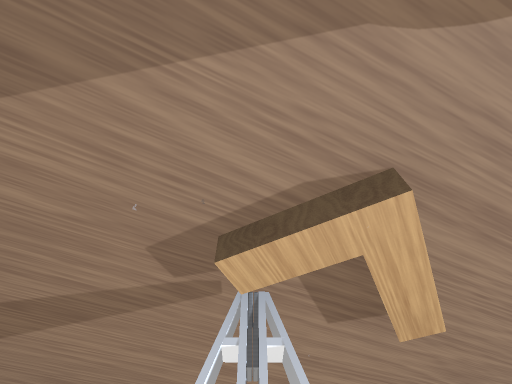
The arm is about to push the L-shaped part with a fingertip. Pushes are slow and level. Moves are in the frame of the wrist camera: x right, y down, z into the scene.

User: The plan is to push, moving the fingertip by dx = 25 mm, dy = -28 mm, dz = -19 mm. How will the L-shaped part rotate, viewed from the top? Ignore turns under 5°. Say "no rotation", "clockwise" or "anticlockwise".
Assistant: clockwise
